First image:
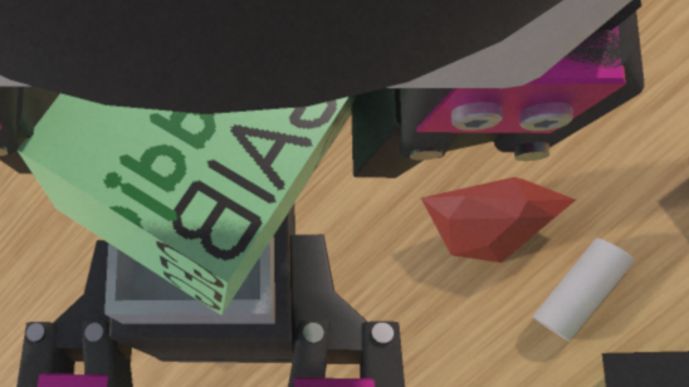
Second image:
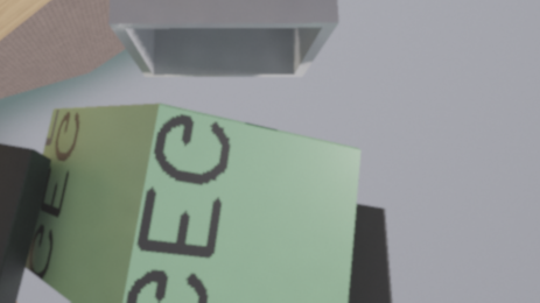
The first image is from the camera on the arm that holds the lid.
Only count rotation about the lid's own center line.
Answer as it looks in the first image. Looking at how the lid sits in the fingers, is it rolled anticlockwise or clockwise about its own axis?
Clockwise

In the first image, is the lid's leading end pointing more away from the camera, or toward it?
Away

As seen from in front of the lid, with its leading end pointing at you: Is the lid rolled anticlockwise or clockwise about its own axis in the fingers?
Anticlockwise
